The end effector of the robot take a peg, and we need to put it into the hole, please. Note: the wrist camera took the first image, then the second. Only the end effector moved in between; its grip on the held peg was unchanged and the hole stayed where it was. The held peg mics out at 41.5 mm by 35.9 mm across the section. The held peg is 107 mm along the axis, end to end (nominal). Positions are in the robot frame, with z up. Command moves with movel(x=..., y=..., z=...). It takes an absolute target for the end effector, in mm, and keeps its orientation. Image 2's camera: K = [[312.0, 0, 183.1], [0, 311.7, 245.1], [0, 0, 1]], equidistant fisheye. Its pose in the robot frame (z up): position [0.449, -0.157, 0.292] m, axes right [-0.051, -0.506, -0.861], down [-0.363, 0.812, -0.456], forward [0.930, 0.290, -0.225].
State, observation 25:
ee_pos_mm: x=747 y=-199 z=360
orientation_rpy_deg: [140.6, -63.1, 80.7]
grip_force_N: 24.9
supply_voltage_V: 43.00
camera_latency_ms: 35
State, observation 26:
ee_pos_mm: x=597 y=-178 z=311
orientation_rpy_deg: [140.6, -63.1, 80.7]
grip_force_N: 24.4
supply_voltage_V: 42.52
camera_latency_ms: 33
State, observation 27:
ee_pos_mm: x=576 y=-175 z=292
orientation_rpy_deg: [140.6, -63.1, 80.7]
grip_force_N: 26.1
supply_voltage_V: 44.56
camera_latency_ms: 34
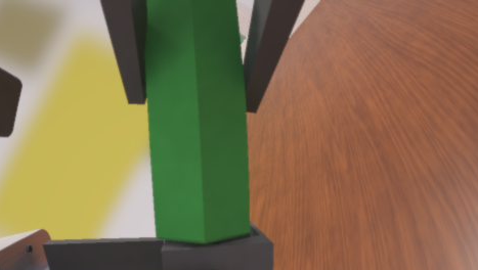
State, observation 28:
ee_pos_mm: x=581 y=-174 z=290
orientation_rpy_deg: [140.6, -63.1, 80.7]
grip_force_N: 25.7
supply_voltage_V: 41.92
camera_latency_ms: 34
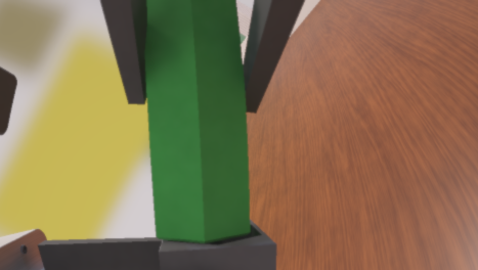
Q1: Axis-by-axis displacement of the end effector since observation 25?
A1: x=-166 y=25 z=-70
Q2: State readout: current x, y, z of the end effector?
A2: x=581 y=-174 z=290
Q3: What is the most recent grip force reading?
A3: 25.7 N
